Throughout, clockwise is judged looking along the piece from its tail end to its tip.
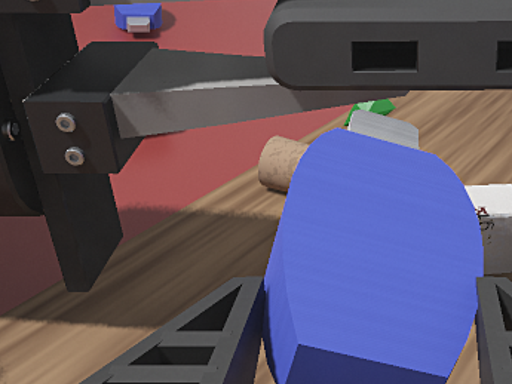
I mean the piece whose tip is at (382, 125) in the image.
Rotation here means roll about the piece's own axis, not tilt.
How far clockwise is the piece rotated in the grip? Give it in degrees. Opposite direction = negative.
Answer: 18
